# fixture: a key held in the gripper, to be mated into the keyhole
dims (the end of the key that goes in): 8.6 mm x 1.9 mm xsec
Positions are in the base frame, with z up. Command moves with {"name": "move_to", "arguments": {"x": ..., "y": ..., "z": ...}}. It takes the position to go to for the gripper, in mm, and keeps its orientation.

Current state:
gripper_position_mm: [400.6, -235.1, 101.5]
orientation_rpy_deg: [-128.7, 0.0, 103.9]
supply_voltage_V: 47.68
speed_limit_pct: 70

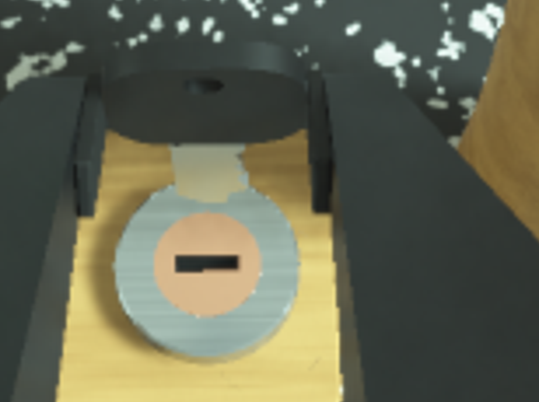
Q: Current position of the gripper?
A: [400.6, -235.1, 101.5]
